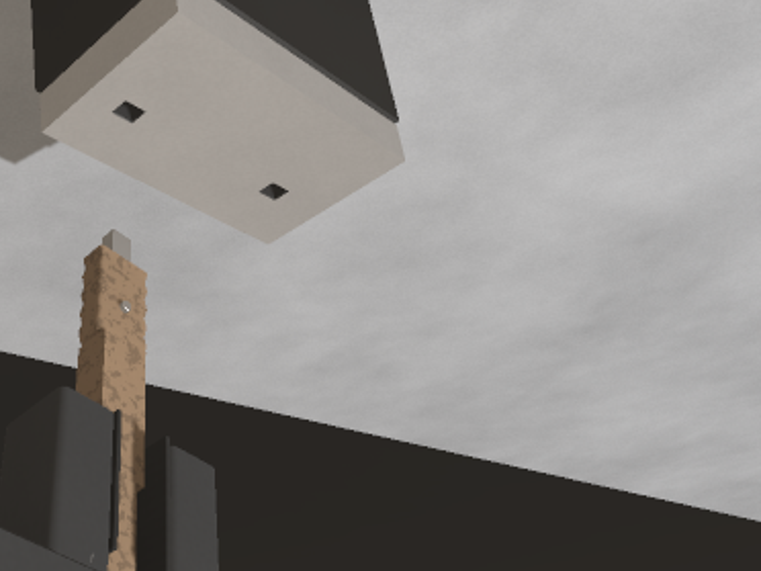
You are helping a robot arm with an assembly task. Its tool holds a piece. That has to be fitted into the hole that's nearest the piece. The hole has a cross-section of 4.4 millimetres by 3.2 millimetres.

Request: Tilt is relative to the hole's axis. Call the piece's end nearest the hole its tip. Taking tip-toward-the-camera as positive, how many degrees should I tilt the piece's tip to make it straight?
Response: 14 degrees

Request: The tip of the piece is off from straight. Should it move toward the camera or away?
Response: toward

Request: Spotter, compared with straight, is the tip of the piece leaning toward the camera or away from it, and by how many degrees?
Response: Away from the camera, 14°

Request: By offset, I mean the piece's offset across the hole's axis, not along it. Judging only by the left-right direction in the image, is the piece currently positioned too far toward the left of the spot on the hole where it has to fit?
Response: Yes

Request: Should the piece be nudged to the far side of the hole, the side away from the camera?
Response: No

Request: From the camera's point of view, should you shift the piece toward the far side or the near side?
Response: The near side

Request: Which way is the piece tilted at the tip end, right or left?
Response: Right

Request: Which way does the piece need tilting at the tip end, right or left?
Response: Left
